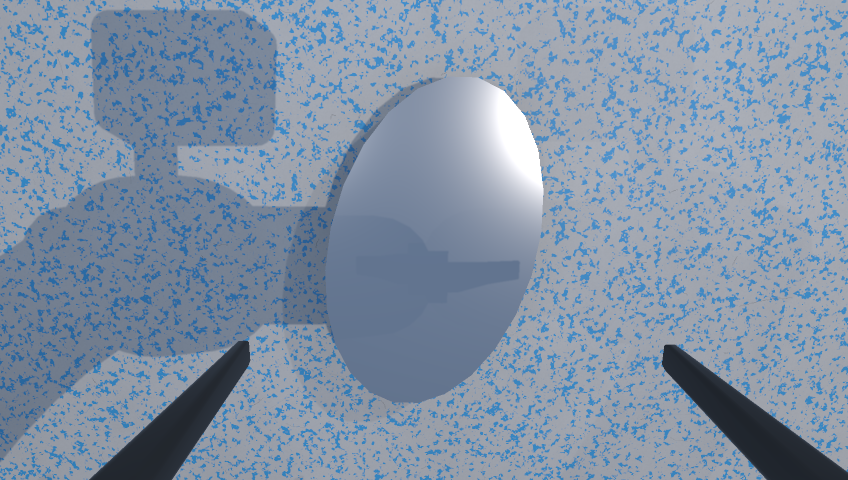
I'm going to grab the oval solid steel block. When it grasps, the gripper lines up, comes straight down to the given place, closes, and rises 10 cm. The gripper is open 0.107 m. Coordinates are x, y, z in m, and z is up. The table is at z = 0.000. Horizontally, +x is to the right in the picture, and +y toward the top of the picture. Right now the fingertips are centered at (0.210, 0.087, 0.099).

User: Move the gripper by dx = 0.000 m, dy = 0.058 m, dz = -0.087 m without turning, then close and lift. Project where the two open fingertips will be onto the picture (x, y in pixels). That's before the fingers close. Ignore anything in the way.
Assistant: (304, 114) and (581, 117)

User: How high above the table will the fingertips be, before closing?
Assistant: 0.012 m

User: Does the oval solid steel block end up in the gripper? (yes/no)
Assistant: no

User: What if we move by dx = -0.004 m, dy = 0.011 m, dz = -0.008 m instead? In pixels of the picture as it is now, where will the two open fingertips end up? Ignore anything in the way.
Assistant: (239, 299) and (639, 302)

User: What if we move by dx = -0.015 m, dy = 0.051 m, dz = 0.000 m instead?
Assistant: (171, 152) and (624, 158)
